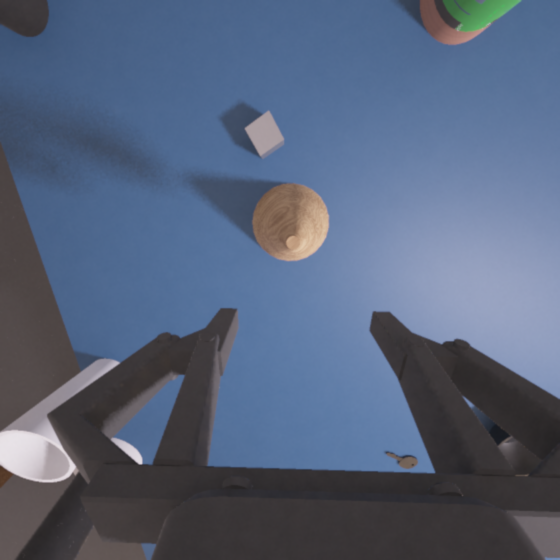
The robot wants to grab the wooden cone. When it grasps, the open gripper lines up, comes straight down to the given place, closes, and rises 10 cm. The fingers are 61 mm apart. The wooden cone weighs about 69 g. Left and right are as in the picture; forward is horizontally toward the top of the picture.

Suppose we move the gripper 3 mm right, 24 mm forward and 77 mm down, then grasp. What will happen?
It's held firmly, and lifts cleanly.

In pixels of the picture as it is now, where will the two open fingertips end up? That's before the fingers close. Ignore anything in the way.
[259, 235] and [343, 236]

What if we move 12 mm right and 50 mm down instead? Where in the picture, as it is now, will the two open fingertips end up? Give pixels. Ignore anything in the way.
[270, 279] and [363, 280]

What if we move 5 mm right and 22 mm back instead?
[250, 357] and [373, 360]

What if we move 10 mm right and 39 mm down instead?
[266, 285] and [366, 287]

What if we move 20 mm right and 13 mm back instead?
[282, 342] and [409, 345]

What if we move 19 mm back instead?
[240, 351] and [365, 354]

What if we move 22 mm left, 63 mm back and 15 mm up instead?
[197, 441] and [318, 445]

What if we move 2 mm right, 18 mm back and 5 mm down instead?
[245, 344] and [365, 346]

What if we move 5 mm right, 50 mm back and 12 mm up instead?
[249, 418] and [374, 422]
